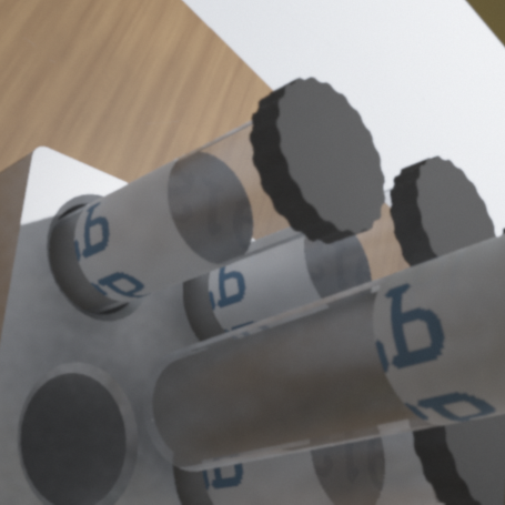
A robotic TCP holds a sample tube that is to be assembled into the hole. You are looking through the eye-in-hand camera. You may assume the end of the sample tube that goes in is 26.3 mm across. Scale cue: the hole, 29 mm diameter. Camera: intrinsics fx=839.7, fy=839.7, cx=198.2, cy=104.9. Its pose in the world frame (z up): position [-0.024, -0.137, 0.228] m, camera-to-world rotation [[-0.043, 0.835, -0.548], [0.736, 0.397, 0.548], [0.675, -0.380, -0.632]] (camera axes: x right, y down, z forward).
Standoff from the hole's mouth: 16.2 mm
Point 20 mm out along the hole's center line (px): [136, 425]
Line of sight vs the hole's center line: 36°
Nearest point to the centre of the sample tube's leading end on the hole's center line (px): [125, 427]
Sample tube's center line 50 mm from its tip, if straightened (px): [362, 369]

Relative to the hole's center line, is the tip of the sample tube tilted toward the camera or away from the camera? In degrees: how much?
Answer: Away, 4°

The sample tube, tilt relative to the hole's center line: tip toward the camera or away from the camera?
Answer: Away

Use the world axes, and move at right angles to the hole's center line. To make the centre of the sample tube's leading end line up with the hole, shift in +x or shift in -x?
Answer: +x
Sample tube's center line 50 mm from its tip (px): [348, 365]

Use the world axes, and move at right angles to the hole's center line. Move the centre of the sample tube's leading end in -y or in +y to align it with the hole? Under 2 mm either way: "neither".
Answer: -y

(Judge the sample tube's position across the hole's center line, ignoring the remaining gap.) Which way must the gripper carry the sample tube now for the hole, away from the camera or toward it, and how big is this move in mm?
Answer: Toward the camera, 18.7 mm.
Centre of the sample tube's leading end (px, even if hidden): [187, 409]
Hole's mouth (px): [81, 437]
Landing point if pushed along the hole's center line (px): [142, 419]

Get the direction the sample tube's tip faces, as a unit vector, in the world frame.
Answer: [0.00, 0.08, -1.00]

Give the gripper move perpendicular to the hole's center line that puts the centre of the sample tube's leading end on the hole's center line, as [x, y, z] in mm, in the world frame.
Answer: [7.1, -17.3, 0.0]

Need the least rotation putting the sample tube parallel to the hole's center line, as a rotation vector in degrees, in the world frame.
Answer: [-4, 0, 0]

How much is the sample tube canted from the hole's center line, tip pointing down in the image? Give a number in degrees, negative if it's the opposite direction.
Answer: 1

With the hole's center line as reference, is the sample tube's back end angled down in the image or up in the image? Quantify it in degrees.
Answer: Up, 1°

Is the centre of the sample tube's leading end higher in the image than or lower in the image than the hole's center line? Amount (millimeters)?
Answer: Higher, 0.9 mm

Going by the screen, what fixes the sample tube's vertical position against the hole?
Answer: Bring it lower
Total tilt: 4°
